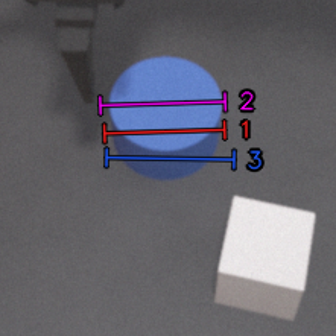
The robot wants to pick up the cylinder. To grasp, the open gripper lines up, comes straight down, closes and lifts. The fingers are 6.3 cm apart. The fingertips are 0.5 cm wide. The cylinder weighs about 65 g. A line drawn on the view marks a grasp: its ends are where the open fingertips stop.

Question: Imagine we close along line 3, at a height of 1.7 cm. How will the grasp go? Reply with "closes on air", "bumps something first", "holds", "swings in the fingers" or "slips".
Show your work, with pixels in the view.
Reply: Open fingertips: (106, 157) and (234, 159)
Way in: clear.
The fingers overlap it by 1.3 cm from their tips.
They meet a corner or a slope.
That's too steep for friction to hold.
Answer: slips
